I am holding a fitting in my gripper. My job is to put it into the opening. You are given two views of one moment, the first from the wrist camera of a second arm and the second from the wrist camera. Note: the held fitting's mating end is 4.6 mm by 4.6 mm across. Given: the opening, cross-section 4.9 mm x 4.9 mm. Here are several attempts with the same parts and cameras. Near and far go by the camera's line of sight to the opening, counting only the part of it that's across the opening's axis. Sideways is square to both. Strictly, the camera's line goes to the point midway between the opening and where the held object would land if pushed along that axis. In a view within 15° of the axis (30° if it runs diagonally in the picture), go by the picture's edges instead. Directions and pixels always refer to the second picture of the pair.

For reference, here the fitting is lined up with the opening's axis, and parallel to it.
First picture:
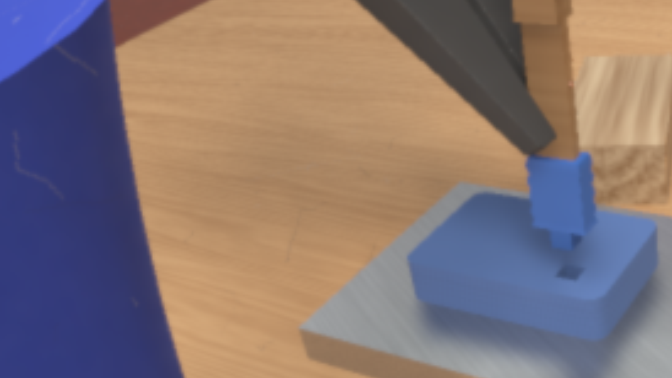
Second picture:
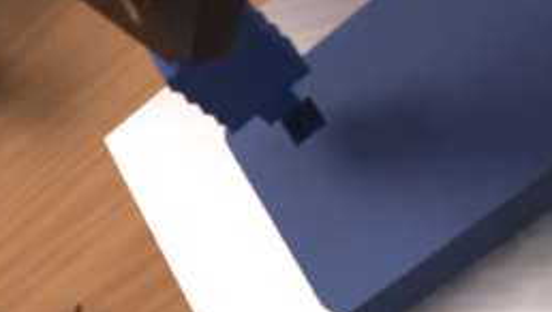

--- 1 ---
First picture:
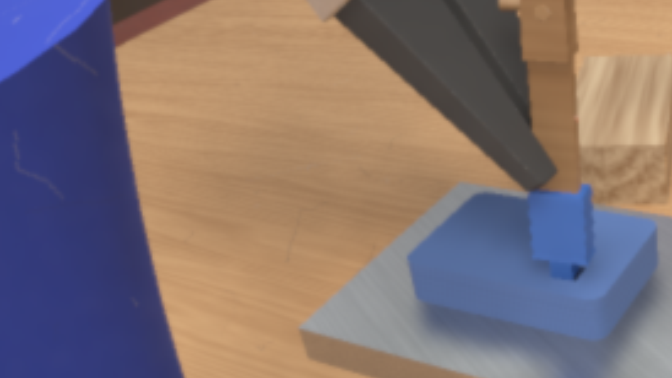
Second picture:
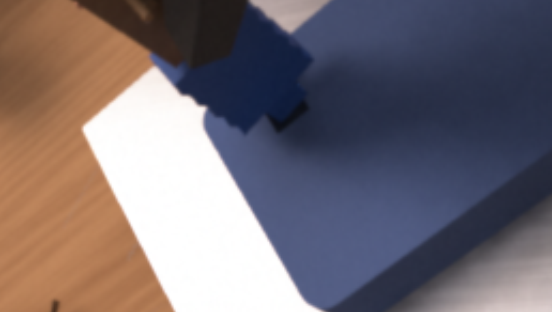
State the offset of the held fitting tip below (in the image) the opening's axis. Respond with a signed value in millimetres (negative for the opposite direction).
-1
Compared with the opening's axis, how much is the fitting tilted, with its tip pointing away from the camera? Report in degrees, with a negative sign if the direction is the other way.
0
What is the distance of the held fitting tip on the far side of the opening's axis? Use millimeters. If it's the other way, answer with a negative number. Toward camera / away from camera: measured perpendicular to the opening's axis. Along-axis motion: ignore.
1
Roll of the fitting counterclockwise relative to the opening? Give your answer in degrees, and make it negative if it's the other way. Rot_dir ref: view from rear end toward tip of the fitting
9
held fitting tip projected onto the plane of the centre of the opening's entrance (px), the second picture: (285, 97)
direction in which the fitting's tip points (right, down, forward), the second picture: [0.54, 0.18, 0.83]
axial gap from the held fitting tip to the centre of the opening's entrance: 0 mm

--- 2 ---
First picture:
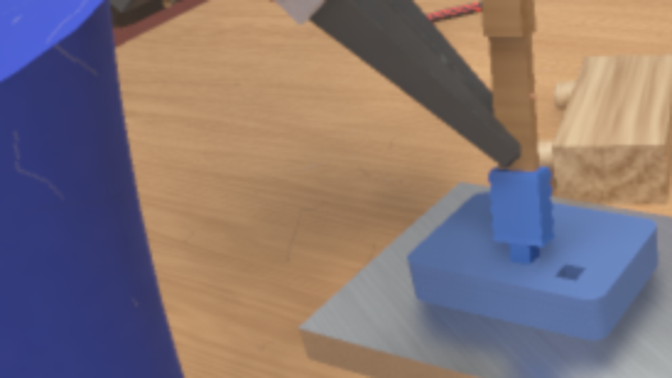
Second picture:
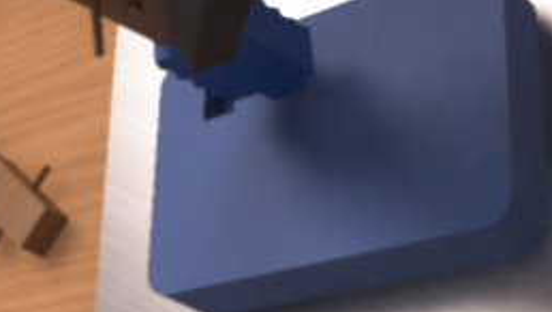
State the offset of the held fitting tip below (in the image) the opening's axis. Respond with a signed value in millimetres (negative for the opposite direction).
-7
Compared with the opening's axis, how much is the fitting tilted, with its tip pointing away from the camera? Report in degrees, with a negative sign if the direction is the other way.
9
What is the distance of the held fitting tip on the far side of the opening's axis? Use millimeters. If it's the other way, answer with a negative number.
-8
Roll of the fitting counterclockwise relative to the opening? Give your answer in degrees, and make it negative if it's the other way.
2
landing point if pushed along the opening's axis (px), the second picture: (291, 79)
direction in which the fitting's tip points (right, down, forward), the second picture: [0.57, 0.11, 0.81]
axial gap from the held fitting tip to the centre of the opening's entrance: 1 mm

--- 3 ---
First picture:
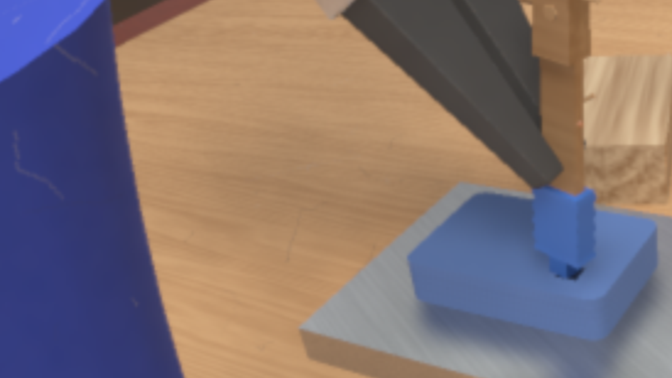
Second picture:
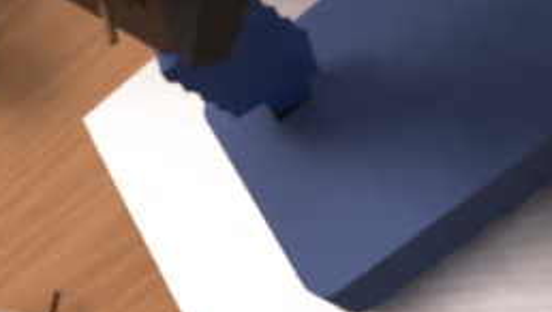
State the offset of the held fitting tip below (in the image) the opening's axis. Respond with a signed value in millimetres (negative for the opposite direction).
-1
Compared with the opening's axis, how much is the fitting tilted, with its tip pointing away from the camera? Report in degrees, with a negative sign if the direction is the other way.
-1
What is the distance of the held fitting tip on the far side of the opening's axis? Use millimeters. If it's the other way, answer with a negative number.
0
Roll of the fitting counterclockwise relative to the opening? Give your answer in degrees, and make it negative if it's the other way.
-14
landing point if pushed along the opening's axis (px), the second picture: (291, 88)
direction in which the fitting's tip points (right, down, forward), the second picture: [0.57, 0.16, 0.80]
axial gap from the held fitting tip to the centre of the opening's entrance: 0 mm

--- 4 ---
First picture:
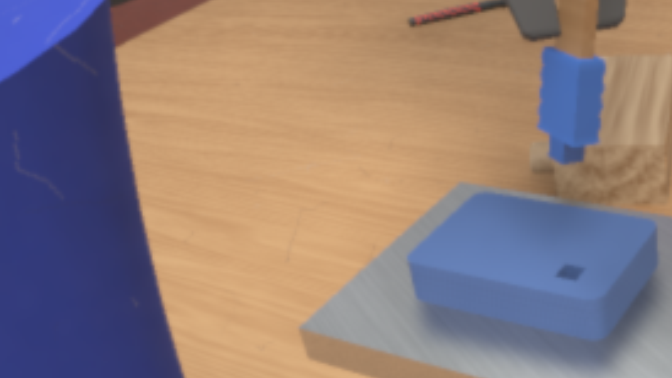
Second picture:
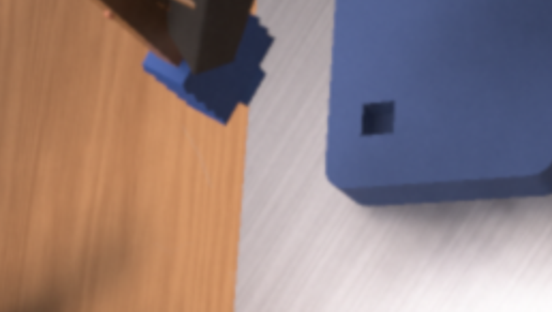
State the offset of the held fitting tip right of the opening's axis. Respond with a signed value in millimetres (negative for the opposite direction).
-7
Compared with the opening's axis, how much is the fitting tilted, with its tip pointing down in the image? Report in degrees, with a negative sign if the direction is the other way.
-6
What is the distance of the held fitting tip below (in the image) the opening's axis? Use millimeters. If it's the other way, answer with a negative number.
5
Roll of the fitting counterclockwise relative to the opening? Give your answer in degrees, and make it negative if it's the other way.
-29
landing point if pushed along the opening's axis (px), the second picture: (332, 157)
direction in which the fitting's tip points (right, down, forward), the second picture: [0.33, 0.09, 0.94]
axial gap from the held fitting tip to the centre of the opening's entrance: 30 mm
